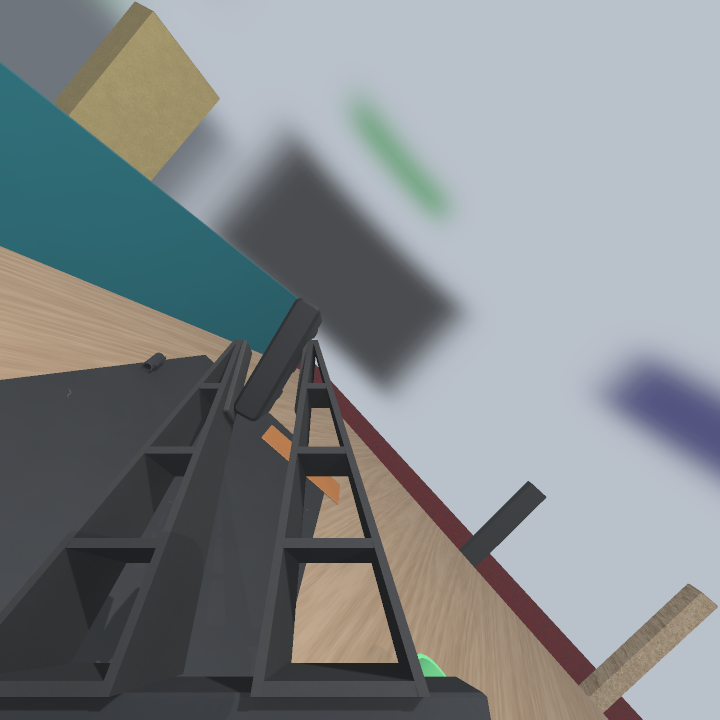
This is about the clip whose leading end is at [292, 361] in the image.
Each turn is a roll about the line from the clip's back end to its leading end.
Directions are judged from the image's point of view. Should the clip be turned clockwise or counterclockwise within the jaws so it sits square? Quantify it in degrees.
30° counterclockwise
